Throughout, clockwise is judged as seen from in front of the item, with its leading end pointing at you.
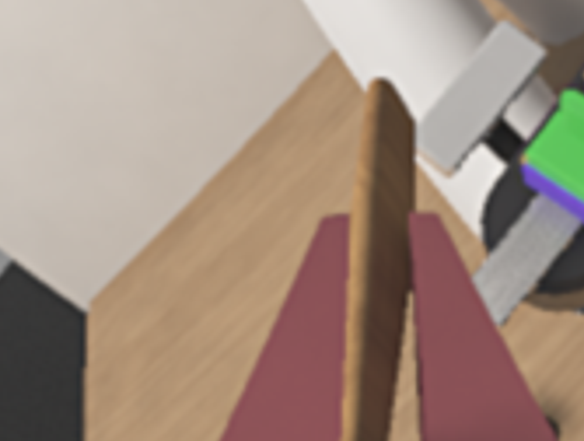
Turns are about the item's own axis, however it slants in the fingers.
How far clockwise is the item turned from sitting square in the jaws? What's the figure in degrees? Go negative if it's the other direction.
28

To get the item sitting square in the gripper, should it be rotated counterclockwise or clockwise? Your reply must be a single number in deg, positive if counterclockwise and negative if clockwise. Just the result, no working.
28
